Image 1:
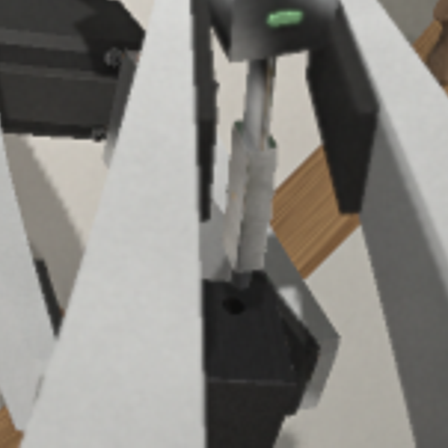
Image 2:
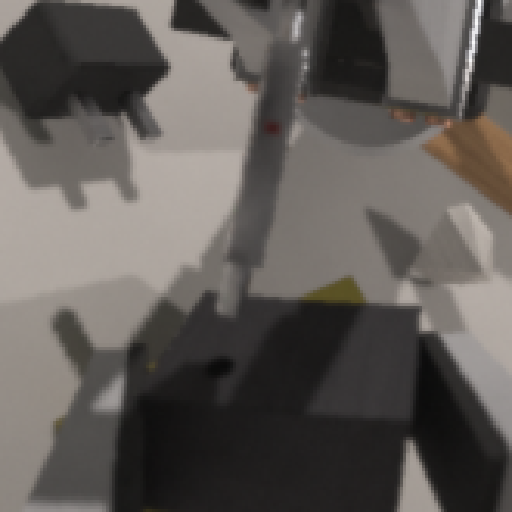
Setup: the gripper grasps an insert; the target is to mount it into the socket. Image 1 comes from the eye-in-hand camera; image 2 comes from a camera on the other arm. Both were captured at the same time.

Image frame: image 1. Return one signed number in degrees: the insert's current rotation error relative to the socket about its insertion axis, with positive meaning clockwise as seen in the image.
-12.3

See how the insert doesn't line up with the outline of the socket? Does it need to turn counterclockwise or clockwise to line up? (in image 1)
clockwise

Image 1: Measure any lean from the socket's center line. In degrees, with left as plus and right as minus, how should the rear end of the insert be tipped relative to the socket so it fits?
-5.4°

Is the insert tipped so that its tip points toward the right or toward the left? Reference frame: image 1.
Its tip points toward the right.

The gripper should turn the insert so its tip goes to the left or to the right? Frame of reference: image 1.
So the tip goes to the left.

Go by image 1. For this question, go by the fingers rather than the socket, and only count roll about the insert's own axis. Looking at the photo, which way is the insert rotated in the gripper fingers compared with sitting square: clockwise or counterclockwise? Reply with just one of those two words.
counterclockwise

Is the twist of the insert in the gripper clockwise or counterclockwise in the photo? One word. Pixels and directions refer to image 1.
counterclockwise

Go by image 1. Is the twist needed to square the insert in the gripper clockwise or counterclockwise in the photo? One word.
clockwise

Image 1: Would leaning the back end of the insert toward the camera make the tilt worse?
Yes

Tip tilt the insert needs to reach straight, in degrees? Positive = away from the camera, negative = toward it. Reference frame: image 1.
-16.1°

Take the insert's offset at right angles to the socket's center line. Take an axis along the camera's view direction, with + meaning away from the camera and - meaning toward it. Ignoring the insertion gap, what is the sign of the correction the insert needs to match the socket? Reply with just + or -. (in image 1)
+

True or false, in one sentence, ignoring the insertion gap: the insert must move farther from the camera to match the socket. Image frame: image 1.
True, it must move farther from the camera.

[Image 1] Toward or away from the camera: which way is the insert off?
Toward the camera
